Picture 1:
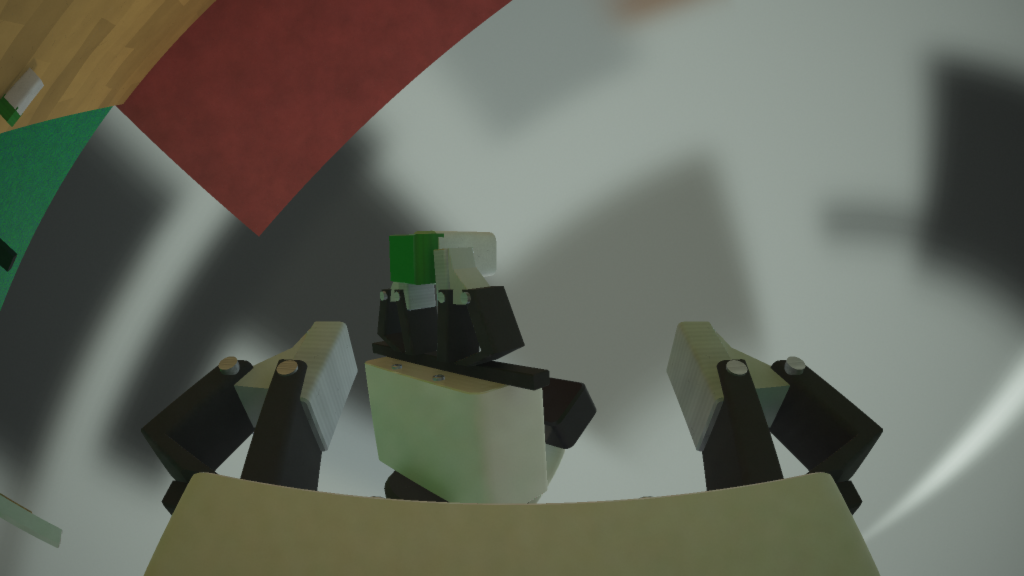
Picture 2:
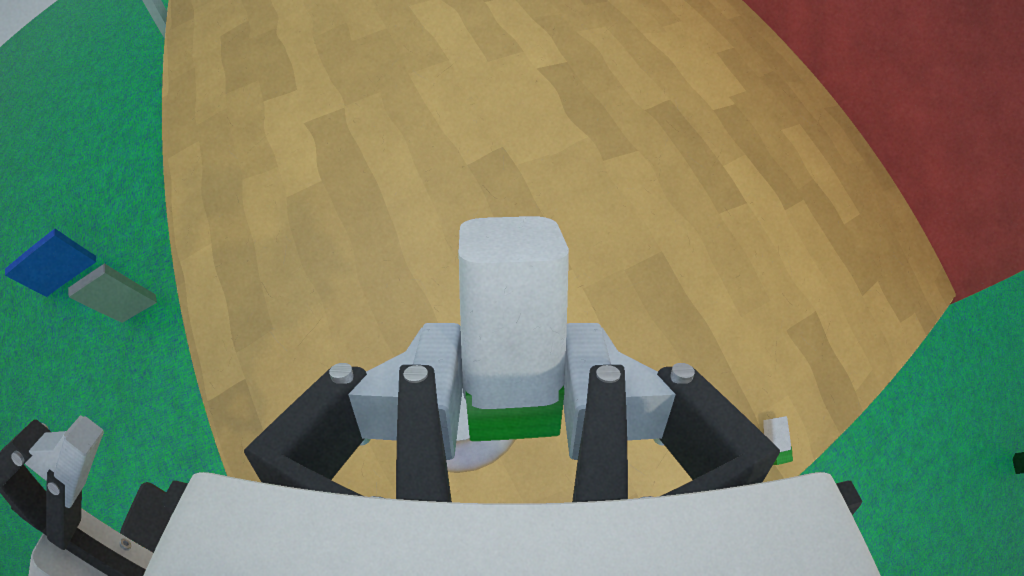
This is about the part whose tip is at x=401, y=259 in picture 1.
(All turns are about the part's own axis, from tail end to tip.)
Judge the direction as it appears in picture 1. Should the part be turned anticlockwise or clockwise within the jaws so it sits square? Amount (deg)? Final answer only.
Anticlockwise, 5°
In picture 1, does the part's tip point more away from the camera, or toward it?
Toward
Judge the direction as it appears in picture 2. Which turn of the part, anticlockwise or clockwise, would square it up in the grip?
Clockwise
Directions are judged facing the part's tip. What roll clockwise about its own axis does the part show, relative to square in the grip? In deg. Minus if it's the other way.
+5
